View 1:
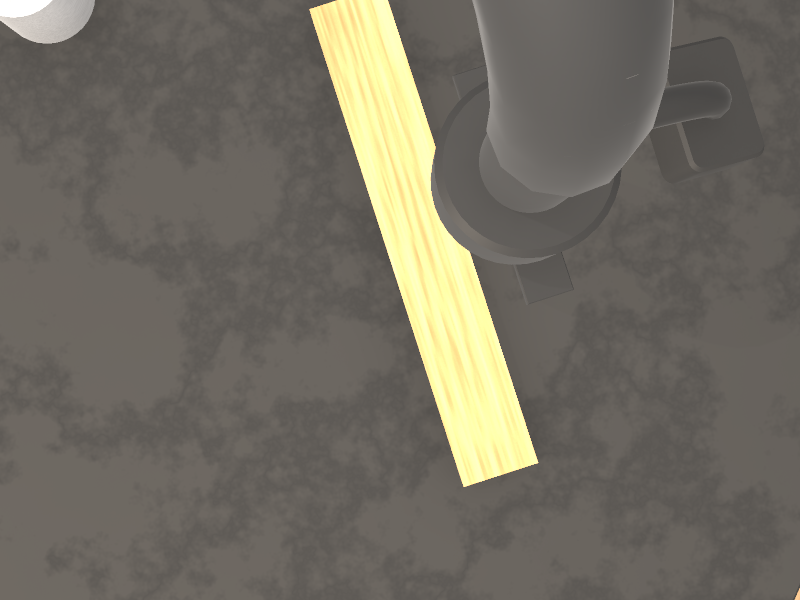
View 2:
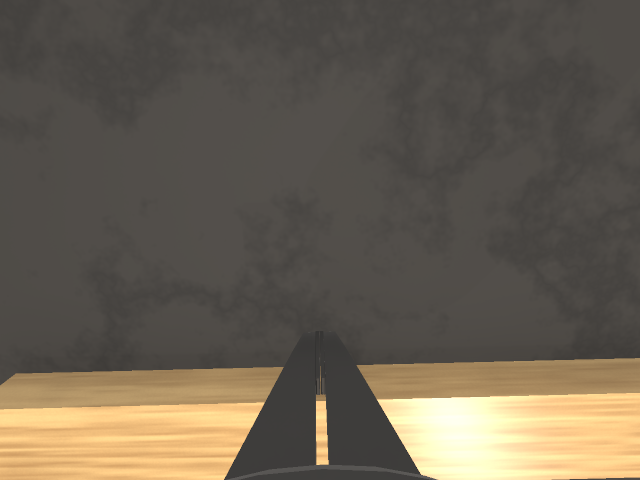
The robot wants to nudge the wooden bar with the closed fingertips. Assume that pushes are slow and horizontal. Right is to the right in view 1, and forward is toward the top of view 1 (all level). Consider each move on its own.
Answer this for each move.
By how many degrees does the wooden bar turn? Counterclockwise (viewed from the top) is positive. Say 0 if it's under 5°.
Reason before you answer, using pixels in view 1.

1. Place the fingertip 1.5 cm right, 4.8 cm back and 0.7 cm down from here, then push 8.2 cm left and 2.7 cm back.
Center of mass: (422, 236)
Path: (520, 290) to (373, 337)
Looking along the push, its line passes 4.5 cm left of the center of mass.
Pushing on the left turns it clockwise.
Answer: -26

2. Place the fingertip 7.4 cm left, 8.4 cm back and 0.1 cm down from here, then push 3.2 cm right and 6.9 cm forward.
Center of mass: (422, 236)
Path: (361, 355) to (418, 231)
Looking along the push, its line passes 0.3 cm left of the center of mass.
That leaves almost no lever to turn it.
Answer: 0

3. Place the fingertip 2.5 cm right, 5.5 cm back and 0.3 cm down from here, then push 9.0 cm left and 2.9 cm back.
Center of mass: (422, 236)
Path: (540, 303) to (378, 355)
Looking along the push, its line passes 5.5 cm left of the center of mass.
Pushing on the left turns it clockwise.
Answer: -26
